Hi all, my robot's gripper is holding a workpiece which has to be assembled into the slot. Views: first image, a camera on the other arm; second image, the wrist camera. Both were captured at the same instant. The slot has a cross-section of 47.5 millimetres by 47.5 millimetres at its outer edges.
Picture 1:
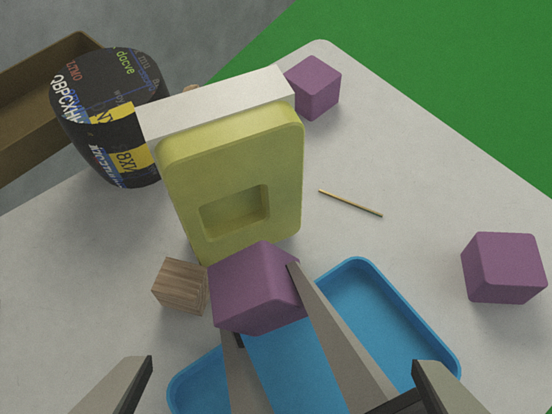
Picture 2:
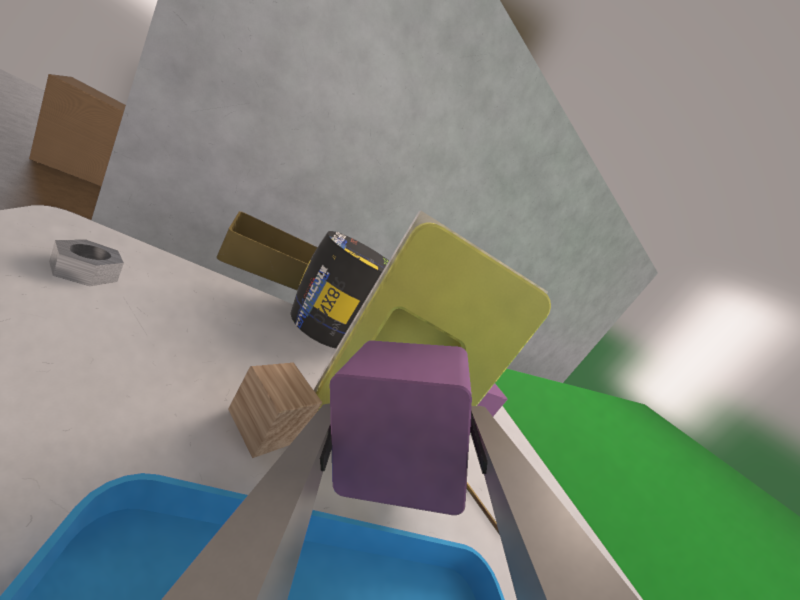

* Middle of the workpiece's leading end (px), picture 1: (254, 263)
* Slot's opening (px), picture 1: (235, 214)
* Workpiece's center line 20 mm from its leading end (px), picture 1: (259, 292)
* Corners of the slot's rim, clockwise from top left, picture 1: (198, 208), (264, 184), (268, 219), (209, 242)
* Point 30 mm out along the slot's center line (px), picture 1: (251, 249)
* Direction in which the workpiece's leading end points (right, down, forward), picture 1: [-0.20, -0.82, 0.53]
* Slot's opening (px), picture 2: (409, 359)
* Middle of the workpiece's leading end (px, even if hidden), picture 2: (413, 392)
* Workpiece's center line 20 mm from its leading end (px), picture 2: (405, 416)
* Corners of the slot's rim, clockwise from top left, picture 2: (396, 306), (465, 347), (422, 406), (355, 370)
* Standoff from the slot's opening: 0.0434 m
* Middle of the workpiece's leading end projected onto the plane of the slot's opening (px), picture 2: (411, 350)
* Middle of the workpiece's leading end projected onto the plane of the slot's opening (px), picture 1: (231, 211)
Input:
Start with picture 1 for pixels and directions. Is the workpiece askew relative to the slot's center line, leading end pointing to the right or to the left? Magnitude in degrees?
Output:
Right, 11 degrees
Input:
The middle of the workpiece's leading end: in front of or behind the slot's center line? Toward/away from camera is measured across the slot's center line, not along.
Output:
In front
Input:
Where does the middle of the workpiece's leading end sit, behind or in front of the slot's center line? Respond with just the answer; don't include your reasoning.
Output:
In front
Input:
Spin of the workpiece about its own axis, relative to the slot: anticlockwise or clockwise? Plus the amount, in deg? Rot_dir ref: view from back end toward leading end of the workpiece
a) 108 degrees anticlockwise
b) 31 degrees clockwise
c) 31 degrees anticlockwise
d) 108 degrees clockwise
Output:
c
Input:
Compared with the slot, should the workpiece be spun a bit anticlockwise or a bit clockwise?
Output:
clockwise
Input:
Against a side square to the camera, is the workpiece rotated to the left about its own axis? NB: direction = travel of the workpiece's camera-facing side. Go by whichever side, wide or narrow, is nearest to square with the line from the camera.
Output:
Yes
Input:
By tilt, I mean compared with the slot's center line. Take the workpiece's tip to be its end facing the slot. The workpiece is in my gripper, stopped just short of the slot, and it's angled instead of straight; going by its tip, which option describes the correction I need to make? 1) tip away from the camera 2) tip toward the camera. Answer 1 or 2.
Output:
2
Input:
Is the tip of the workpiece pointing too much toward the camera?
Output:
No
